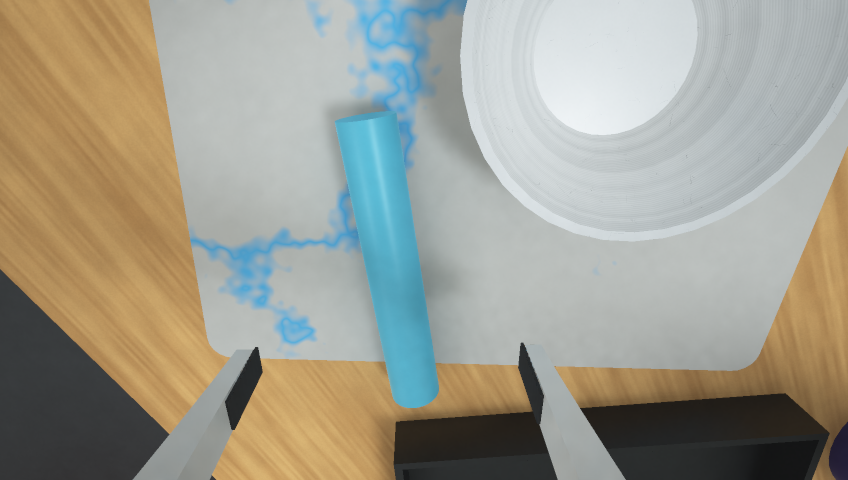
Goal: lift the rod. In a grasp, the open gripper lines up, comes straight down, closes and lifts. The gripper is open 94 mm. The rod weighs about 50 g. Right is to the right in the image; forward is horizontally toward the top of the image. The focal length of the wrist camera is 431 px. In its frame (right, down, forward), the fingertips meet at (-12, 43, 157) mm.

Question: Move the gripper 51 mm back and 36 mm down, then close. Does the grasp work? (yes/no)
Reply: yes
